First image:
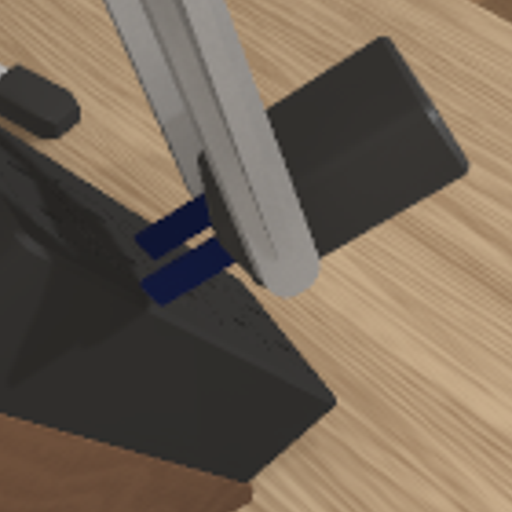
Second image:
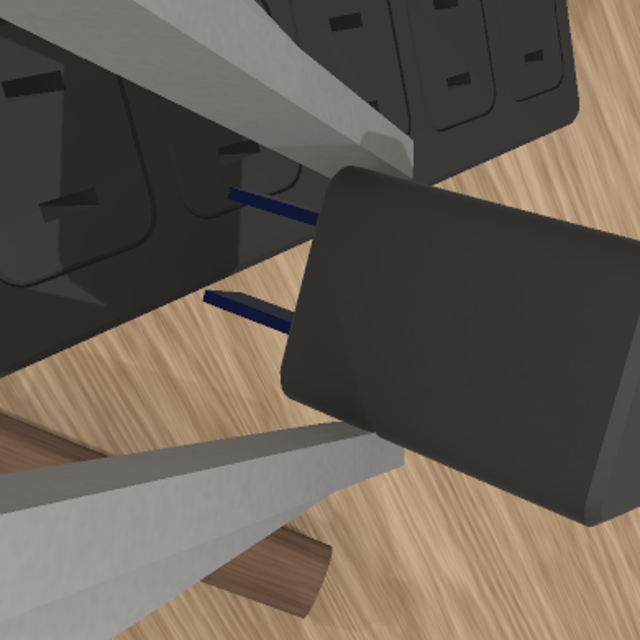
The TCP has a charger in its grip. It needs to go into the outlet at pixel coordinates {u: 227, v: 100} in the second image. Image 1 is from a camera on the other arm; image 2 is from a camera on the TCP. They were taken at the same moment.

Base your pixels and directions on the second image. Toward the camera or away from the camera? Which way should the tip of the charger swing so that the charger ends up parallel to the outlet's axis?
away
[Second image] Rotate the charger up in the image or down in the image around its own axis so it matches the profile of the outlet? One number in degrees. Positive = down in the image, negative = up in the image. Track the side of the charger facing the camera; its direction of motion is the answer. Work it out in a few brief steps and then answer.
Across its tip, its midline runs from (218, 301) to (245, 189)
Matched to the outlet, that would run from (236, 298) to (228, 191)
So it's rolled about 24° up in the image
Answer: 24
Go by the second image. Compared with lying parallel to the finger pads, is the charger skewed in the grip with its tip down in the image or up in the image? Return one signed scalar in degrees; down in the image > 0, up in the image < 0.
-16
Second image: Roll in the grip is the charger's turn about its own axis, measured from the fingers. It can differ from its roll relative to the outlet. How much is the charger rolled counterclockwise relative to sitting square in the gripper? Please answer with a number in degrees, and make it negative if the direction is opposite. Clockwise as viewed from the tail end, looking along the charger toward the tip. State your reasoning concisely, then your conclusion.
Across its tip, its midline runs from (218, 301) to (245, 189)
Square in the fingers, that would run from (218, 301) to (246, 189)
So it's rolled about 1° counterclockwise
Answer: 1
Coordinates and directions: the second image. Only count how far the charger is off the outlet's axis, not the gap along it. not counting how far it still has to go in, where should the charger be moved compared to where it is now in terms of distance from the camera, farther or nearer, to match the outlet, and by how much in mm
farther, 4.0 mm
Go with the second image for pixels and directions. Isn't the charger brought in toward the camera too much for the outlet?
Yes
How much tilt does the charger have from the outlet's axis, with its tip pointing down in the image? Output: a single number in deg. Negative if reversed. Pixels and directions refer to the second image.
-14
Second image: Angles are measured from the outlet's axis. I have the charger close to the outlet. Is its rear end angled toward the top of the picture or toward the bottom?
Bottom
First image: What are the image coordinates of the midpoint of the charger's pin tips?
(146, 271)
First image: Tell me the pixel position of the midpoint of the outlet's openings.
(110, 236)
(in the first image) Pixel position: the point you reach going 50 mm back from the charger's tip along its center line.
(393, 120)
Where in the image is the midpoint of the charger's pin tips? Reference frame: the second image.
(232, 246)
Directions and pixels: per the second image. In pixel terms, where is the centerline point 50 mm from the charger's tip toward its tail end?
(598, 371)
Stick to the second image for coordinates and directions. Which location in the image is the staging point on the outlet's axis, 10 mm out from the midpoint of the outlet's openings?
(284, 95)
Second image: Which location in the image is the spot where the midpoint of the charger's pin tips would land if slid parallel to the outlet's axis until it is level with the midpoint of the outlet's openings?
(213, 245)
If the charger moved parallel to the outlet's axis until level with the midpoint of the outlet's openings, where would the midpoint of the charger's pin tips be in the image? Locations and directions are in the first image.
(132, 284)
